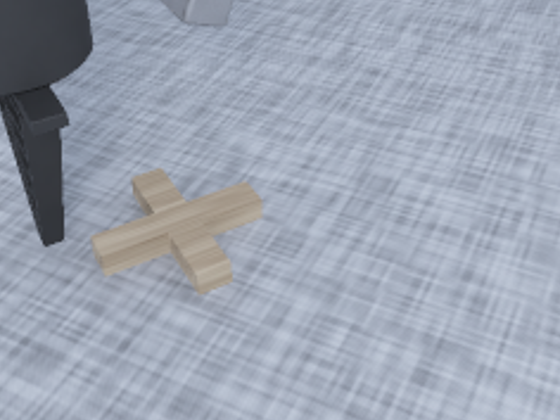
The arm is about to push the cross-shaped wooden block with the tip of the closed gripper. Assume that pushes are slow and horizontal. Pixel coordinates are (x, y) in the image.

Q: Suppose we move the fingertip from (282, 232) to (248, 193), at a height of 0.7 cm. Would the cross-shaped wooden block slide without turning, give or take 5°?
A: No.
